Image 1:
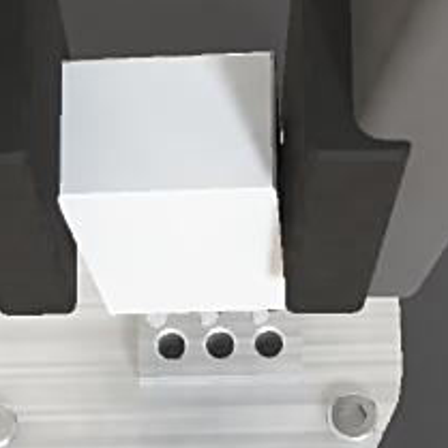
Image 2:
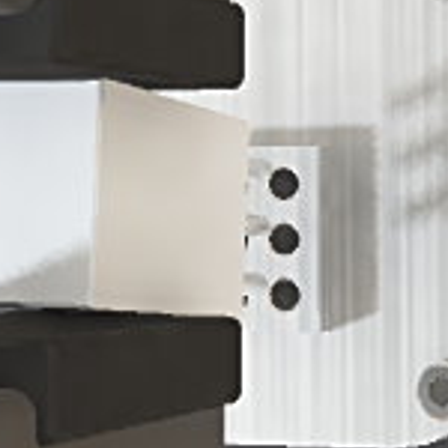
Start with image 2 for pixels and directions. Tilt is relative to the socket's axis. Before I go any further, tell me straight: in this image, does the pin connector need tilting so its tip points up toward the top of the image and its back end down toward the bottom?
Yes
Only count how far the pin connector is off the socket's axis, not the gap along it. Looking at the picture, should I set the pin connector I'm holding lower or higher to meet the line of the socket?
lower
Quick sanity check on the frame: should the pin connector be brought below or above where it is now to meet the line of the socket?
Below
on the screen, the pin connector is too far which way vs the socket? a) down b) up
b
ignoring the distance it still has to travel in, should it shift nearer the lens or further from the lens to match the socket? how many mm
further from the lens, 0.7 mm
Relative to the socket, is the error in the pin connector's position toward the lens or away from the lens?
Toward the lens
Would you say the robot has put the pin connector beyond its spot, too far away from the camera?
No
